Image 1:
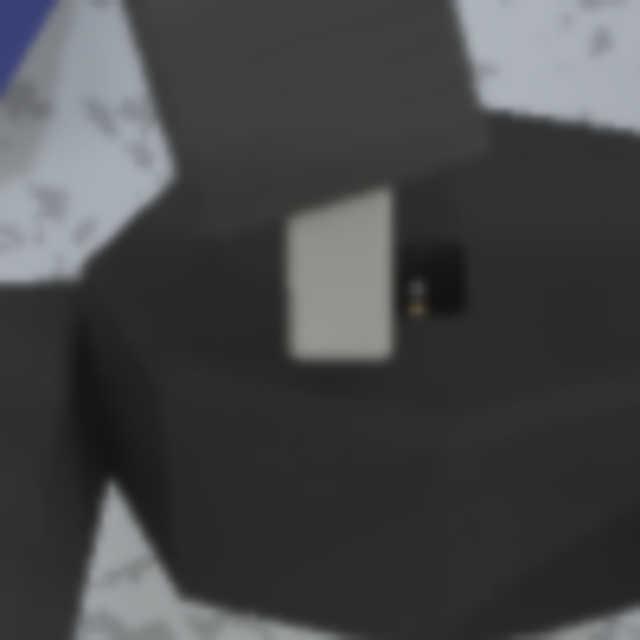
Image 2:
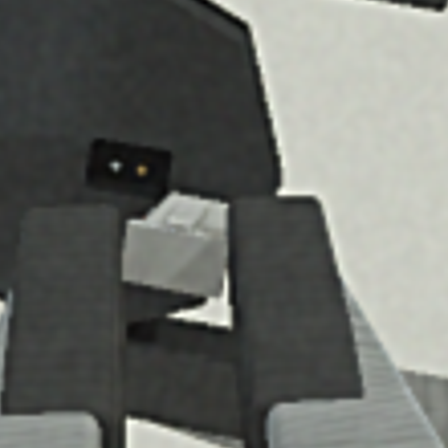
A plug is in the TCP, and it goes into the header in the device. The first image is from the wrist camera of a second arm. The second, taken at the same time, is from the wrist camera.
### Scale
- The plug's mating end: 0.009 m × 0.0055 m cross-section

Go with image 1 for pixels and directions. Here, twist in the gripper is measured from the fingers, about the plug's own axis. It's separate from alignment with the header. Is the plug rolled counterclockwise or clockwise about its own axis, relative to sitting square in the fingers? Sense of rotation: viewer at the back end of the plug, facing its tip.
clockwise
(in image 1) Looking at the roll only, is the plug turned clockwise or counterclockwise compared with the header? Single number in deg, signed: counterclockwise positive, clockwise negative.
+0.1
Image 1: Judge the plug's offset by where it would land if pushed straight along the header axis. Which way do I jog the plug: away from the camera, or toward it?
away
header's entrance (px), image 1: [416, 277]
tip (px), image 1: [343, 329]
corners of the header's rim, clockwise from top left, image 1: [368, 242], [464, 240], [467, 315], [366, 317]
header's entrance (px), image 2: [128, 169]
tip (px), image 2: [205, 223]
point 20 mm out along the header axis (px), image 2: [114, 204]
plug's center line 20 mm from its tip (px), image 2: [174, 259]
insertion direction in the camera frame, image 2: [0.03, -0.17, 0.98]
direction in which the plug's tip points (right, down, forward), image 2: [0.16, -0.15, 0.98]
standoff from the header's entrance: 2 mm
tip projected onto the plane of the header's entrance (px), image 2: [205, 219]
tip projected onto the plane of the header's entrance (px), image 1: [344, 358]
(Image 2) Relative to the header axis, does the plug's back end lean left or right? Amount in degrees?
left, 7.5°
